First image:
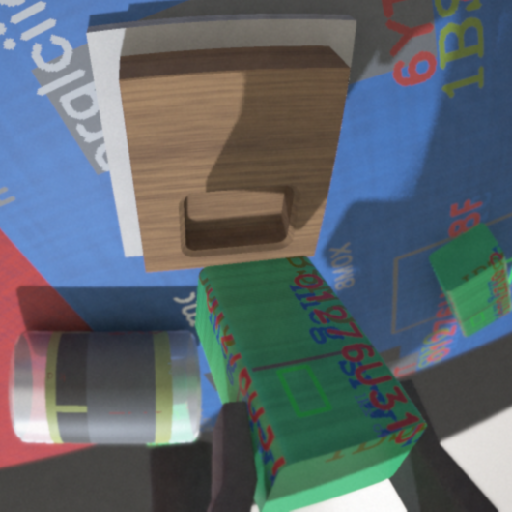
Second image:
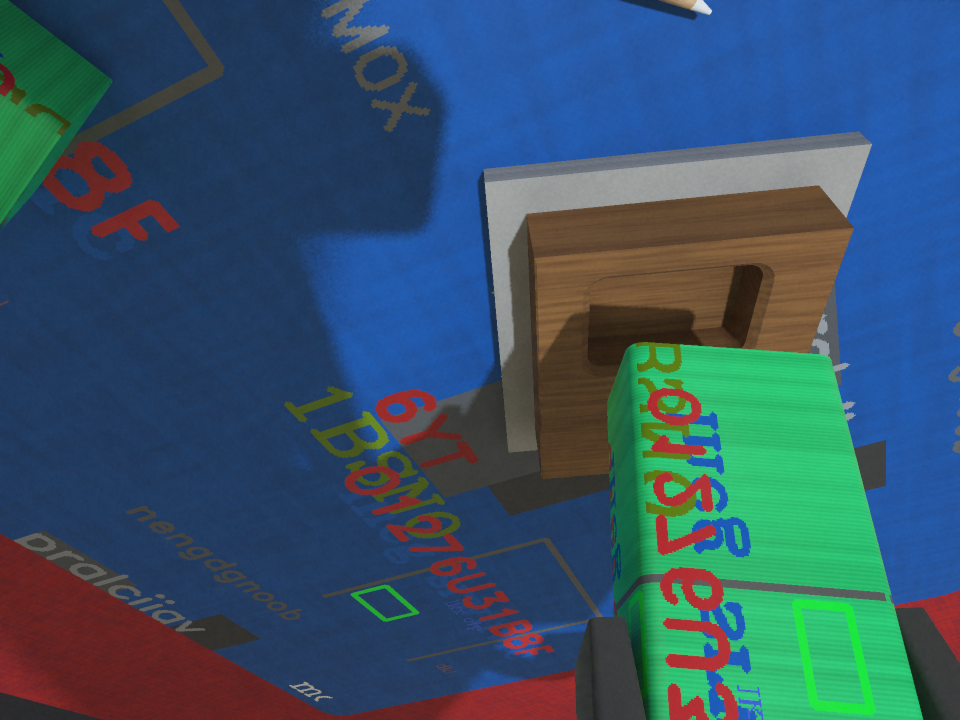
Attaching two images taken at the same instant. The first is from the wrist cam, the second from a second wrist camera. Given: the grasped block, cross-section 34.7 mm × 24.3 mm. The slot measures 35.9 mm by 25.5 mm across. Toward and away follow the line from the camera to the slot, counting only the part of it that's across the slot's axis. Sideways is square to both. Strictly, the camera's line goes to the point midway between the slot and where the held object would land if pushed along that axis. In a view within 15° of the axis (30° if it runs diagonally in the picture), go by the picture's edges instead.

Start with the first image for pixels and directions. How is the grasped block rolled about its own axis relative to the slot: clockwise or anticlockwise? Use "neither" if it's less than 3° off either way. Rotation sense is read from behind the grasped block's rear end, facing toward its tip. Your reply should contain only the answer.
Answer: clockwise
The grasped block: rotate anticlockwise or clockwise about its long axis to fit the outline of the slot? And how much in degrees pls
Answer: 6° anticlockwise
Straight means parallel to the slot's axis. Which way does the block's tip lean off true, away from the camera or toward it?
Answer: Away
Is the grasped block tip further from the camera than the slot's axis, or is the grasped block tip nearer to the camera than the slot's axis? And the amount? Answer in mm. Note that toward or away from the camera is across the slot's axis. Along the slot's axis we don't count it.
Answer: 6.2 mm further
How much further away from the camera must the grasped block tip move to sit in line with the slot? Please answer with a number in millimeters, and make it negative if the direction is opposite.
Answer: -6.2
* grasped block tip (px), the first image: x=252, y=294
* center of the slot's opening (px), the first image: x=239, y=223
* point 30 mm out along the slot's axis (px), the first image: x=258, y=295
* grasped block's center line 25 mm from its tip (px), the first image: x=283, y=352
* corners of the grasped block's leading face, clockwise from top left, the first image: x=199, y=266, x=311, y=254, x=297, y=316, x=194, y=331
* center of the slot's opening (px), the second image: x=672, y=323
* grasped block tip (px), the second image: x=710, y=385
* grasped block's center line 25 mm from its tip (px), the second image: x=728, y=516
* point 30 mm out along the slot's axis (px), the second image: x=714, y=430
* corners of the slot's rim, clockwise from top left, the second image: x=591, y=284, x=769, y=268, x=744, y=358, x=588, y=372
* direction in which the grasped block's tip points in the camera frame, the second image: [0.08, -0.84, 0.54]
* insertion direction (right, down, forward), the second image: [-0.04, -0.69, 0.72]
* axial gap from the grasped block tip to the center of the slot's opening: 24.5 mm
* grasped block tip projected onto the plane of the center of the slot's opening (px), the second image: x=676, y=301
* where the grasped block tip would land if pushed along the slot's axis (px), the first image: x=238, y=237
